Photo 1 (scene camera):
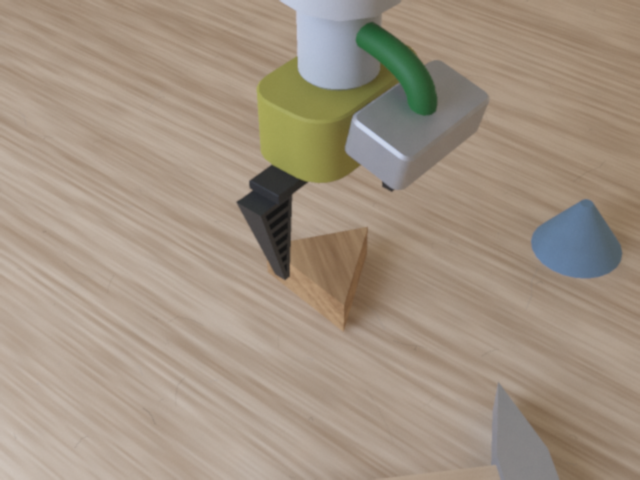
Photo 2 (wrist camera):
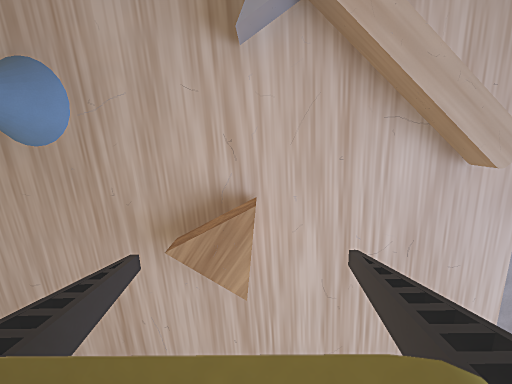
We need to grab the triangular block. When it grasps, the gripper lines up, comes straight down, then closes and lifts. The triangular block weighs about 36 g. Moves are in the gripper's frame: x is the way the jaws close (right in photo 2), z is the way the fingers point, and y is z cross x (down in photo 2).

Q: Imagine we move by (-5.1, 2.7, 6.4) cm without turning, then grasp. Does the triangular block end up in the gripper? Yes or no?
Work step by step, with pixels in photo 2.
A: Open fingertips: (123, 251) and (247, 248)
Their height above the table: 1.7 cm
Way in: a finger hits the triangular block at (250, 258).
Answer: No

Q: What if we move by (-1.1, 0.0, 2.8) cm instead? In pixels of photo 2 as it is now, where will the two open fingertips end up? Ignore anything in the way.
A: (146, 237) and (311, 233)

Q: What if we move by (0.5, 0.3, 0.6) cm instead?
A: (157, 259) and (353, 255)
